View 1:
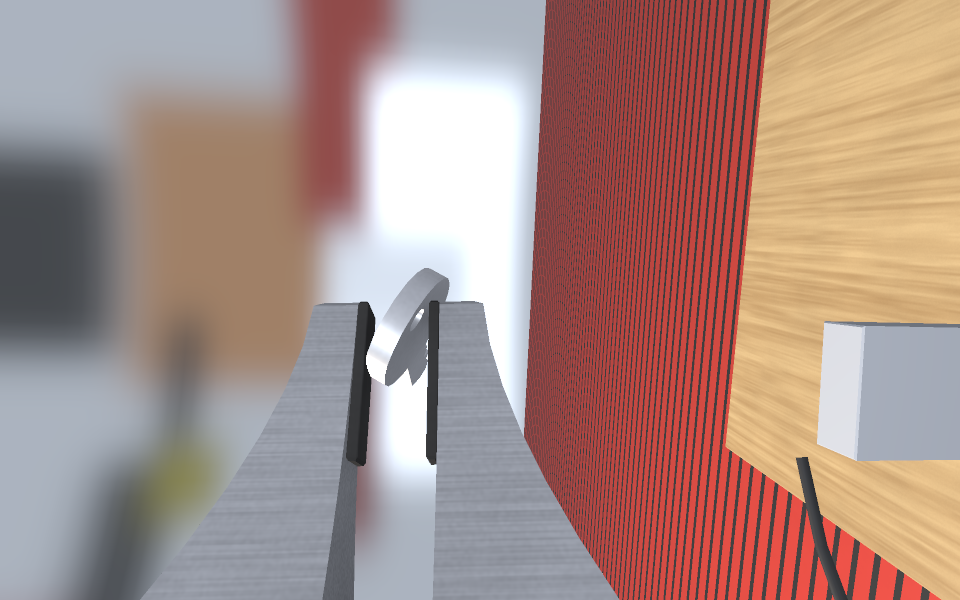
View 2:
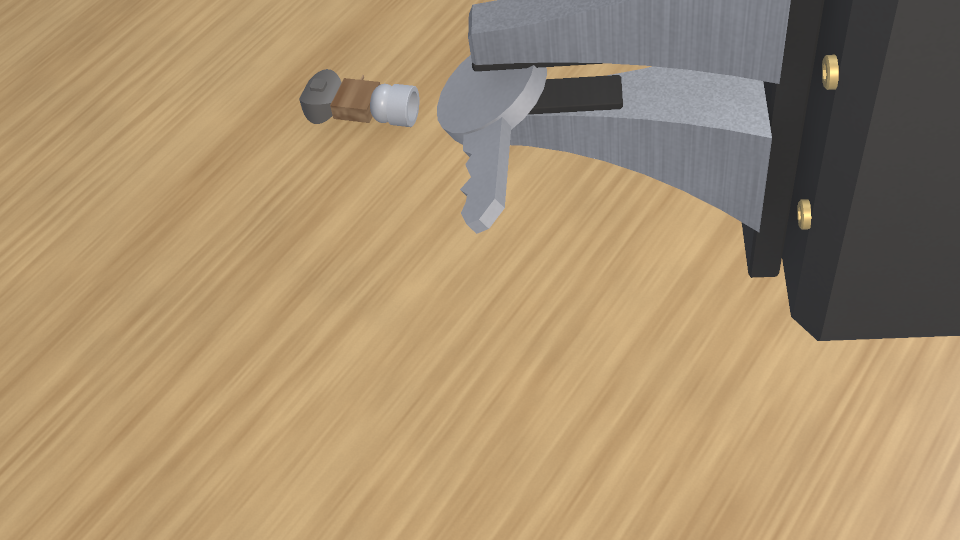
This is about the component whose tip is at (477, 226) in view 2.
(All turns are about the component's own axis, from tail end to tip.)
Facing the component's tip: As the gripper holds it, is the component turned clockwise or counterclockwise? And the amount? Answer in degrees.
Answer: Counterclockwise, 30°

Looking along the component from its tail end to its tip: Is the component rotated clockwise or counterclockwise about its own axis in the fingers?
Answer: Clockwise

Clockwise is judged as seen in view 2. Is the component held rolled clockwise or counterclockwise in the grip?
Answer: Counterclockwise

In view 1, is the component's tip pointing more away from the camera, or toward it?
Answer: Away

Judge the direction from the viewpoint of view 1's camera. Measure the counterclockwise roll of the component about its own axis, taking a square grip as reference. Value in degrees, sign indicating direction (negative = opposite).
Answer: -30
